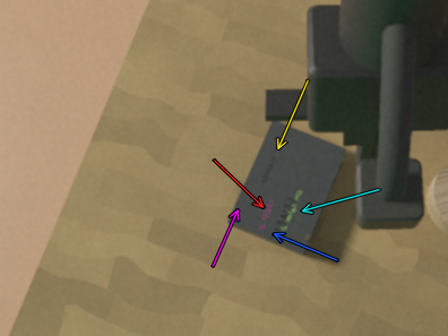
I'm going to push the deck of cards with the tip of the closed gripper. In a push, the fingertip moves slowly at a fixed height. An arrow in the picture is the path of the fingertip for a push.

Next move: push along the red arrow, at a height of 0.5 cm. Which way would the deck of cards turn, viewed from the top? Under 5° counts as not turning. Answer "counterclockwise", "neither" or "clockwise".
counterclockwise
